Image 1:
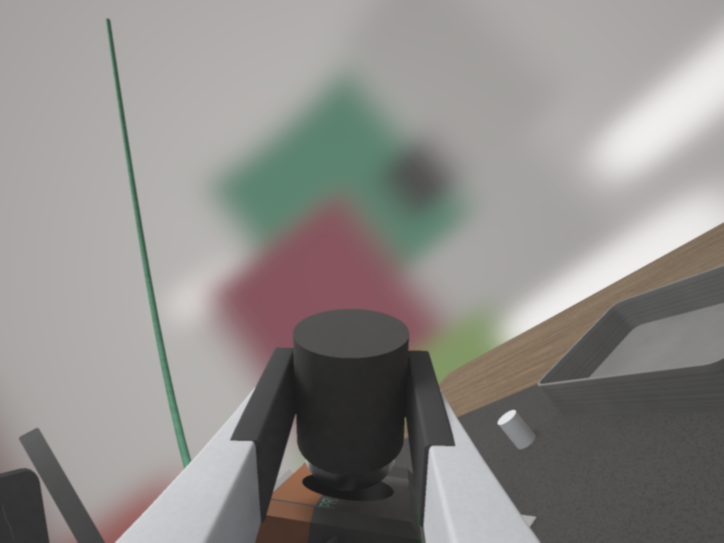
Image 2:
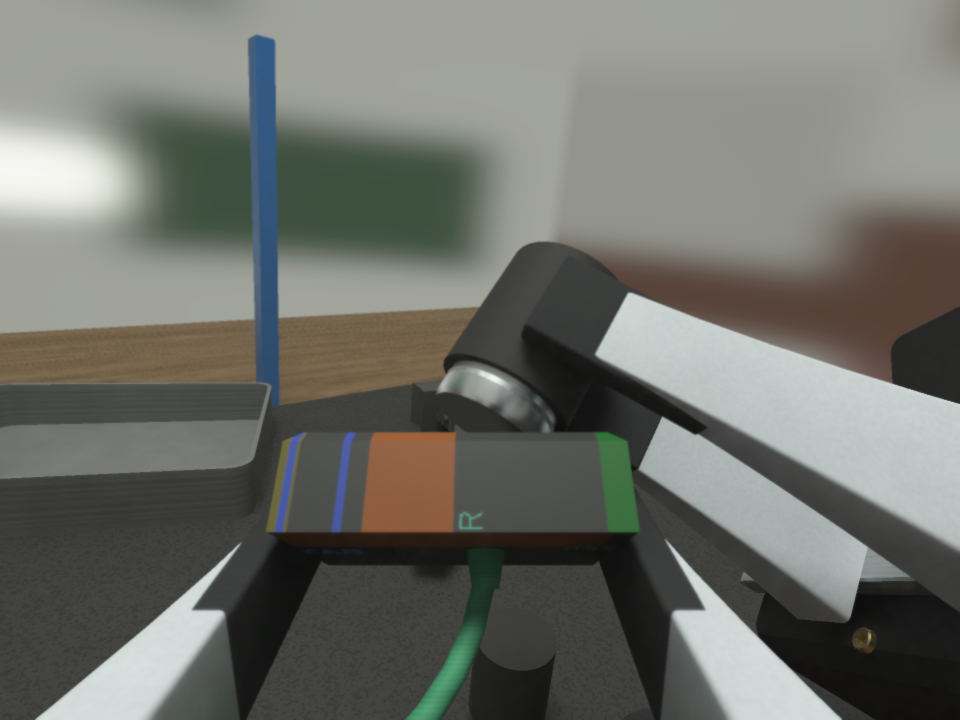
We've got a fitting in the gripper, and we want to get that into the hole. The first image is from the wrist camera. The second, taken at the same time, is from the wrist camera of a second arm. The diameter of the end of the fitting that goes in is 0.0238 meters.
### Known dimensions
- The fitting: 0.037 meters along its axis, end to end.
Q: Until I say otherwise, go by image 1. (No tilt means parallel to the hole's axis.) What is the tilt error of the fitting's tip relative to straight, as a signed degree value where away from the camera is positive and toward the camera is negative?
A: +30°
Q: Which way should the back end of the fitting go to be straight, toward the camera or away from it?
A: Away from the camera, by 30°.
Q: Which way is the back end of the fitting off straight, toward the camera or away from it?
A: Toward the camera, by 30°.
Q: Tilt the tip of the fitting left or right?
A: Left
